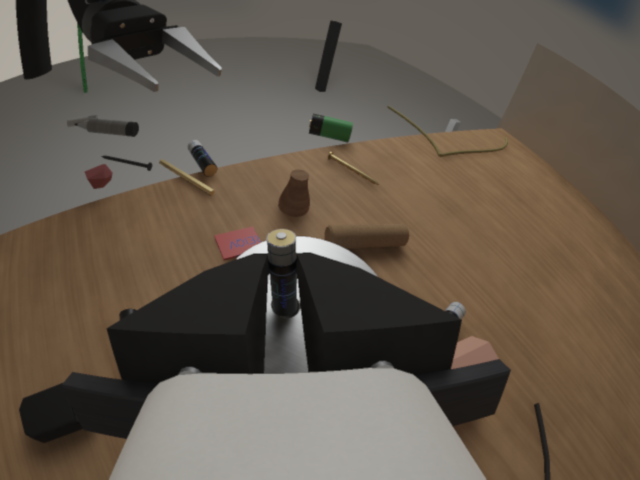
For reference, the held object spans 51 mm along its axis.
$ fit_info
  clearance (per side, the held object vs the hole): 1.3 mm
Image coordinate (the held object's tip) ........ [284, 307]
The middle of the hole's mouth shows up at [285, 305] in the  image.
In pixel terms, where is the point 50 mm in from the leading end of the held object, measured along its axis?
[281, 237]

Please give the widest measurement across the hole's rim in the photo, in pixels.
28 px

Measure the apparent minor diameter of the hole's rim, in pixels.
24 px

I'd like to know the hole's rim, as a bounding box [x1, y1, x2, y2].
[271, 293, 299, 317]

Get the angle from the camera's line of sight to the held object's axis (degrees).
41°

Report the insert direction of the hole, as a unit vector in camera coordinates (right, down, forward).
[-0.20, 0.68, 0.71]

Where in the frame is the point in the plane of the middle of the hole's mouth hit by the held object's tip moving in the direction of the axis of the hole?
[284, 310]

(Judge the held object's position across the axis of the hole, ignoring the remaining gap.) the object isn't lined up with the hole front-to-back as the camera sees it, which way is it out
forward, toward the camera

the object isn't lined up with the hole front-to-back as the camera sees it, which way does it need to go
back, away from the camera

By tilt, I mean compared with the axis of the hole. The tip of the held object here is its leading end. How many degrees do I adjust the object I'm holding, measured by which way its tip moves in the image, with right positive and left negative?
-10°

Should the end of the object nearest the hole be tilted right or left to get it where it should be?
left

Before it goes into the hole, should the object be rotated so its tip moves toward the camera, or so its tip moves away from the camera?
It should be rotated so its tip moves away from the camera.

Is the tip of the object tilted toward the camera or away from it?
toward
